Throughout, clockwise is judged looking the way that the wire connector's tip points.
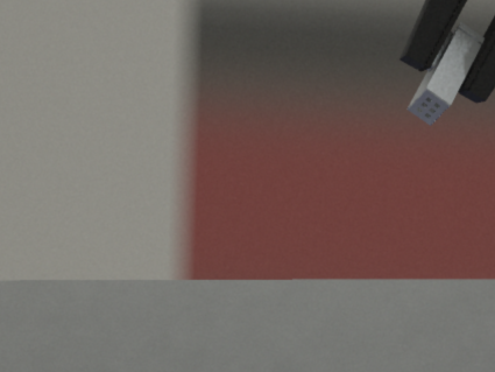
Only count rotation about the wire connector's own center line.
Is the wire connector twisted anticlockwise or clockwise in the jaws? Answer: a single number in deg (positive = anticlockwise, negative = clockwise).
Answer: 4.2
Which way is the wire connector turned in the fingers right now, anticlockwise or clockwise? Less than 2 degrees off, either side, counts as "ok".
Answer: Anticlockwise
